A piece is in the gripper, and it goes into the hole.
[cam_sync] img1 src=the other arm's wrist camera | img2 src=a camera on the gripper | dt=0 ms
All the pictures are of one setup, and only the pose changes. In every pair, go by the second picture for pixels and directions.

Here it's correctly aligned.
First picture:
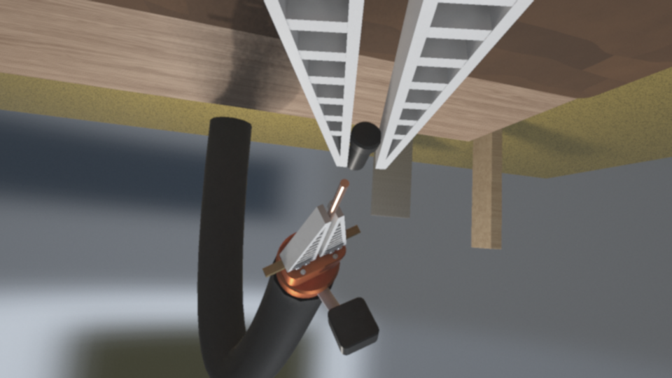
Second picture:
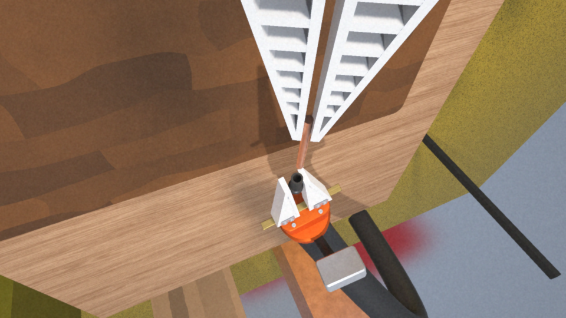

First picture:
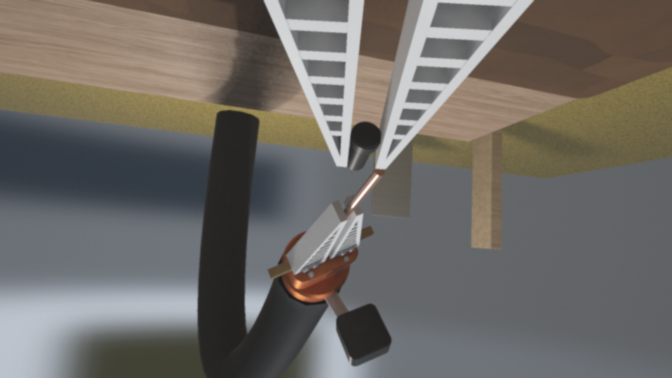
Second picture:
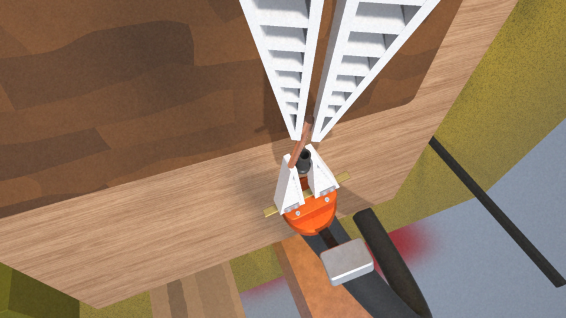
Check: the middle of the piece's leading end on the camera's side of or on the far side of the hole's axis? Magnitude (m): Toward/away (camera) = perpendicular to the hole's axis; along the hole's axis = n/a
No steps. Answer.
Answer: camera's side, 0.009 m
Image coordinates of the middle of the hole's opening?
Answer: [304, 154]
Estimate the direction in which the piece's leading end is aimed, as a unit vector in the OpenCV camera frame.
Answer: [-0.12, 0.36, 0.92]
